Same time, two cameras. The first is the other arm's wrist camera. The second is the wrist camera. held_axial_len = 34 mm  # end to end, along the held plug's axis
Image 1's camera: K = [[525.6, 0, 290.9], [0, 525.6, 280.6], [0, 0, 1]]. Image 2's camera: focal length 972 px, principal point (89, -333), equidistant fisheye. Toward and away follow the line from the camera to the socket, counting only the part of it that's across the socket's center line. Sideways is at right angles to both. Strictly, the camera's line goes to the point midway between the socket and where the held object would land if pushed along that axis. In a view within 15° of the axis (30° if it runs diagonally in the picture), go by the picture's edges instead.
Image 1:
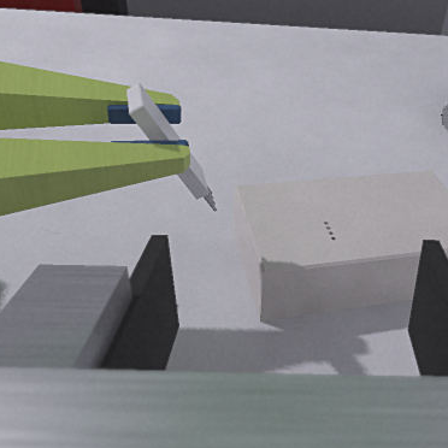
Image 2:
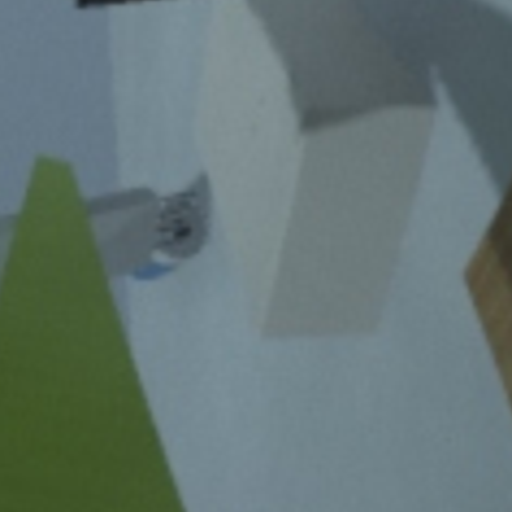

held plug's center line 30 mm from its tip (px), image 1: (145, 111)
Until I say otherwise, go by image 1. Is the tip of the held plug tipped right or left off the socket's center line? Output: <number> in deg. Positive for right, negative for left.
28
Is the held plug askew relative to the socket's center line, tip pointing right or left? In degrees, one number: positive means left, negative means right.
-28
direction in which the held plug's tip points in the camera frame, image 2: [0.84, 0.09, 0.53]
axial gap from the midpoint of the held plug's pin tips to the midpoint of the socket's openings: 17 mm
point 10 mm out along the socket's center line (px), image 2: (199, 118)
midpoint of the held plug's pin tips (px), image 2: (189, 215)
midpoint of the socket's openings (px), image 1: (329, 230)
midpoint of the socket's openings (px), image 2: (256, 120)
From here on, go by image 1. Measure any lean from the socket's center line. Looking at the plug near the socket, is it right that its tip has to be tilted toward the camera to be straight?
Yes
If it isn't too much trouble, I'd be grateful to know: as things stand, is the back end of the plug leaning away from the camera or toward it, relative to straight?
Toward
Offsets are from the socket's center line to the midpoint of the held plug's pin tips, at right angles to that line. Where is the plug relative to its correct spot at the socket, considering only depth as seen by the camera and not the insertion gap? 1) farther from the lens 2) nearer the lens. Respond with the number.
2
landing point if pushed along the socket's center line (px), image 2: (312, 216)
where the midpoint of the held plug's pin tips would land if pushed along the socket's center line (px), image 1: (214, 250)
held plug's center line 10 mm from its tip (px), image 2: (127, 232)
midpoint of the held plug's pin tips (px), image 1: (213, 201)
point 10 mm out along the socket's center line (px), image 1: (334, 203)
